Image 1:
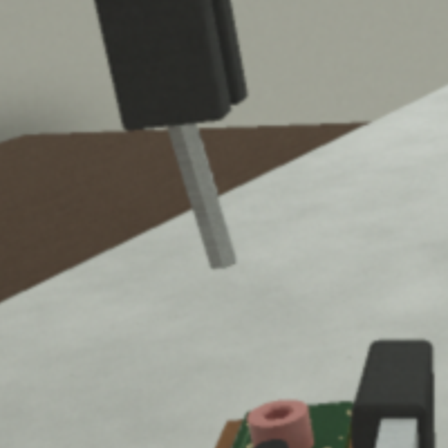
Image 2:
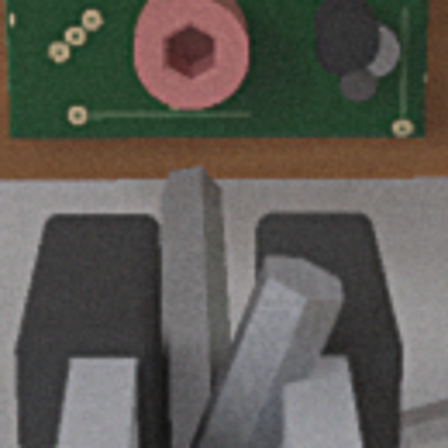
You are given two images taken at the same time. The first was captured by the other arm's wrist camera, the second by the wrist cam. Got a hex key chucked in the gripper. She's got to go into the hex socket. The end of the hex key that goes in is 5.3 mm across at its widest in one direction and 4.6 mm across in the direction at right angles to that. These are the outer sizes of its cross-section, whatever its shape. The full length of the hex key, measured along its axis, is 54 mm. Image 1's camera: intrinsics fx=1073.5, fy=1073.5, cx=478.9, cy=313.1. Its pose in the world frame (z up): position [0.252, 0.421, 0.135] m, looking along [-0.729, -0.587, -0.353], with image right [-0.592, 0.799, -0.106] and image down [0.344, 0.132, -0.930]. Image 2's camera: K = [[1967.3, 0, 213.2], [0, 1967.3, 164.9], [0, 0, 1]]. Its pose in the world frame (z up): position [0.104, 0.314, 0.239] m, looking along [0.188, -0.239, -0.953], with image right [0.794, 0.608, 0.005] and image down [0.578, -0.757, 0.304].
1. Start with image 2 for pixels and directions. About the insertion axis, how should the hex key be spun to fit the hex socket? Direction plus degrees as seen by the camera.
CCW 20°
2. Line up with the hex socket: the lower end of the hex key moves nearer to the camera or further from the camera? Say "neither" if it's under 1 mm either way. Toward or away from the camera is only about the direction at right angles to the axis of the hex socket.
nearer
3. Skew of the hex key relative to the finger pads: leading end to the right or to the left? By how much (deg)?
1° left
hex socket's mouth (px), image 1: (277, 412)
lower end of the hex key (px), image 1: (224, 265)
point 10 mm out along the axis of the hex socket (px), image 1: (268, 364)
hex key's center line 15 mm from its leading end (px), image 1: (200, 185)
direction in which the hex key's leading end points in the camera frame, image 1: [0.19, 0.91, 0.37]
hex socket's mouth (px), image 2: (191, 53)
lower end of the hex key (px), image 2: (190, 191)
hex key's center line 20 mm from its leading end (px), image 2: (193, 297)
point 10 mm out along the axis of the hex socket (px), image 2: (190, 80)
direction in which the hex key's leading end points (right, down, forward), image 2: [-0.02, -0.39, 0.92]
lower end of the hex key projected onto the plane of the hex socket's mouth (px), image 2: (192, 96)
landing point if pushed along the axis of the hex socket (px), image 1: (254, 415)
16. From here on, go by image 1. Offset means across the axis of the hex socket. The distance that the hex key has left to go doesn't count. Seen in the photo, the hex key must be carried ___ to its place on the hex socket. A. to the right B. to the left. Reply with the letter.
A
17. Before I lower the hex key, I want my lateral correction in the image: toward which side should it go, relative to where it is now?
The right.
